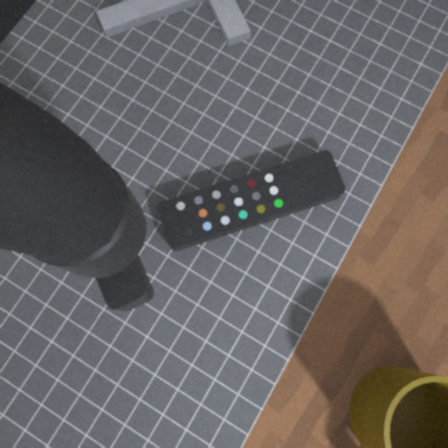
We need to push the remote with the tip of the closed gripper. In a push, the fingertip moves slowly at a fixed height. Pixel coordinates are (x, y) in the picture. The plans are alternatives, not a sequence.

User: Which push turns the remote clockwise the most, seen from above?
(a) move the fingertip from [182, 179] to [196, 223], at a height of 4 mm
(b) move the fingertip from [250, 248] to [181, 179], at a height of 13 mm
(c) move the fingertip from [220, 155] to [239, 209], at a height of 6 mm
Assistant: (b)
